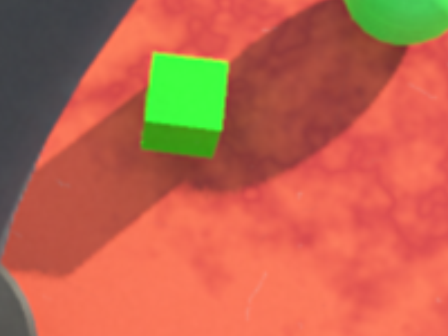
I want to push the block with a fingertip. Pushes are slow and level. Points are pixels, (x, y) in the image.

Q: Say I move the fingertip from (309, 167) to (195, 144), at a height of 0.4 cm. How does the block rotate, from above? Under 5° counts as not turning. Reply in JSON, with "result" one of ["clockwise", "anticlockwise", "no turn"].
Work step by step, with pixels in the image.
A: In the image, it goes mostly left.
The center of mass is at (183, 106). Projected to the push's height, it's at (180, 116).
The push's line passes below the center of mass.
Pushing left, below the center of mass, turns it clockwise.
Answer: {"result": "clockwise"}
